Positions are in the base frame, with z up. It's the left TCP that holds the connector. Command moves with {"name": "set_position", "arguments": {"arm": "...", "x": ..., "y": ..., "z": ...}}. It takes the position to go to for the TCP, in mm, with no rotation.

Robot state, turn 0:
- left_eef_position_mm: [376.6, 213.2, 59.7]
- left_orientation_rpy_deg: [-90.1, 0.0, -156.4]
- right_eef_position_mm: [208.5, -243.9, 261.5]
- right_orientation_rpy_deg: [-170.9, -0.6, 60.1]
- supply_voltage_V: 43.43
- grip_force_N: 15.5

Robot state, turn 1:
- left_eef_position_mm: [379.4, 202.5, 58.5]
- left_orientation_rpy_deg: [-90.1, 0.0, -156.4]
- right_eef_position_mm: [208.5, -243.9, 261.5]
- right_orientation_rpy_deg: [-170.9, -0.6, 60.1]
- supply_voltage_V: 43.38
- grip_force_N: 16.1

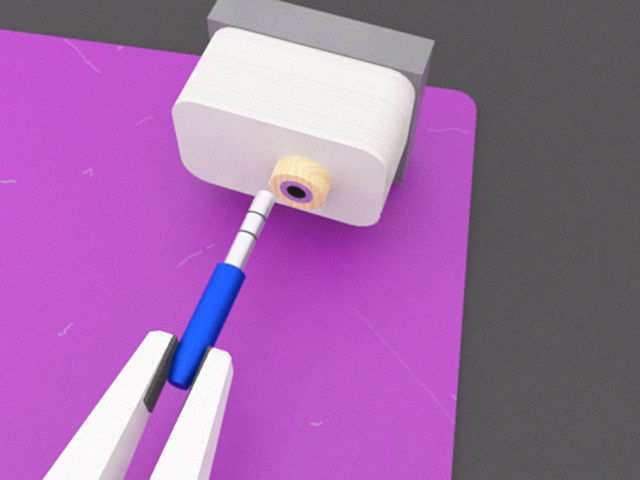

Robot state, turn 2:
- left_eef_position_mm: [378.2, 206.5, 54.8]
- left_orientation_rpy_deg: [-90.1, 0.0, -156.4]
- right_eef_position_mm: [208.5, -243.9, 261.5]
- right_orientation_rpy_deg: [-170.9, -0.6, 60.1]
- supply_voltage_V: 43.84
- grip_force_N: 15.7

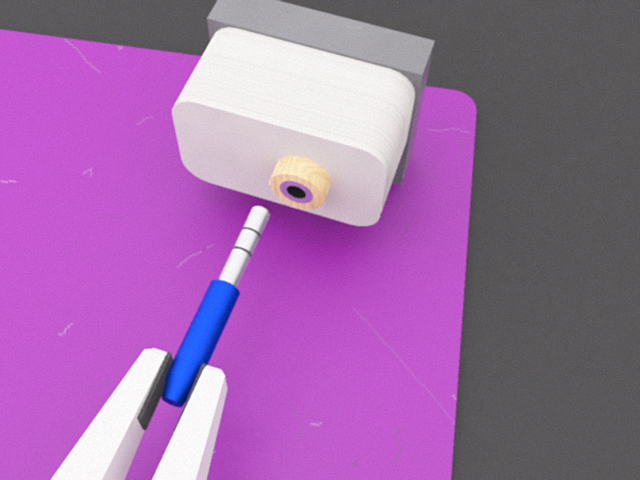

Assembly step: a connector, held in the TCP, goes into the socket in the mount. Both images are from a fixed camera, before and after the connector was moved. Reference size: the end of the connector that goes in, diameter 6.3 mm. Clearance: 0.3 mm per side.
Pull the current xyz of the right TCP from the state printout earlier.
[208.5, -243.9, 261.5]
